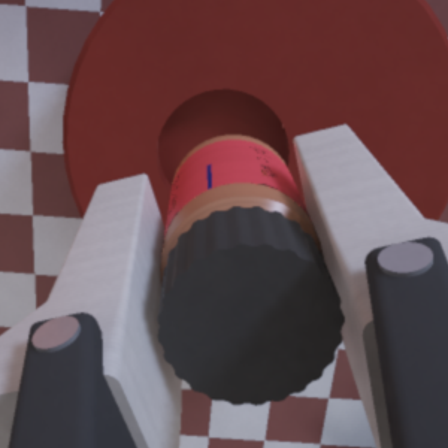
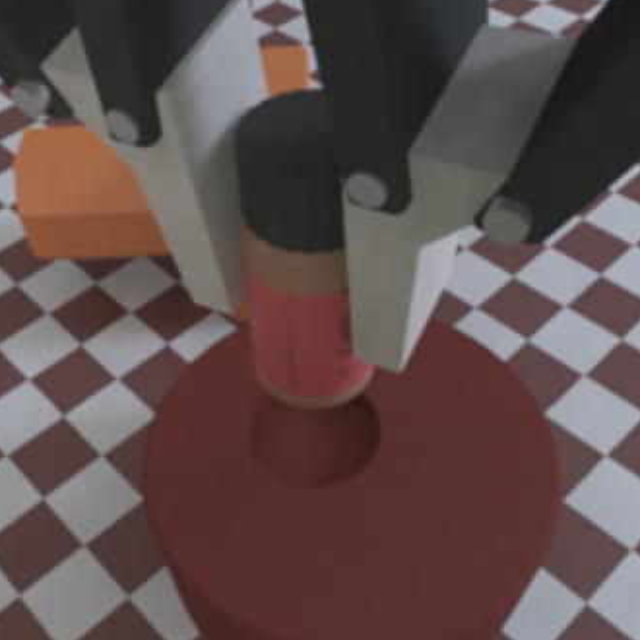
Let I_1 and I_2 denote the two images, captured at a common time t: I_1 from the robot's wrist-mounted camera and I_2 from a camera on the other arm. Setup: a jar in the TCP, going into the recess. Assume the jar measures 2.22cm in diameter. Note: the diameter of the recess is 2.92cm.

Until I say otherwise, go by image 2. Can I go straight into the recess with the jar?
Yes. It's lined up and straight, so push it straight in.
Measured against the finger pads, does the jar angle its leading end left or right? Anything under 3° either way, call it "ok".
ok
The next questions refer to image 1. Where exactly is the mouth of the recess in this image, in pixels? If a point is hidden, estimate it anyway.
(222, 156)
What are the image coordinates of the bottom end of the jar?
(231, 190)
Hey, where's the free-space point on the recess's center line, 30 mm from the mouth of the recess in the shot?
(227, 201)
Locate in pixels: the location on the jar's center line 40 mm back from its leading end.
(245, 290)
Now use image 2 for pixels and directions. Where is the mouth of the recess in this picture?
(313, 429)
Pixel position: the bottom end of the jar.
(314, 367)
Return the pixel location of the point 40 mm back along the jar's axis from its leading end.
(312, 191)
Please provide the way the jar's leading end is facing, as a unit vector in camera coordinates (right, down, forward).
[0.05, 0.57, 0.82]
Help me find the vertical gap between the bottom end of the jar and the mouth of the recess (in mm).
22.2 mm
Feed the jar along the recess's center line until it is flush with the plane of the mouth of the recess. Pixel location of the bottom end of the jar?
(314, 433)
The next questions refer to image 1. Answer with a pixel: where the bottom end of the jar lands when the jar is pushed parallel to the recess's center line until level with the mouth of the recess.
(227, 159)
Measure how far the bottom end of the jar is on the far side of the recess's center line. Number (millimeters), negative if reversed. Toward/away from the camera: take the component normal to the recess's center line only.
+0.7
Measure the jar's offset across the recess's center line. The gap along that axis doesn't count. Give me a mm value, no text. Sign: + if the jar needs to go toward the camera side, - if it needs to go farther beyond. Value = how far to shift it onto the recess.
0.7
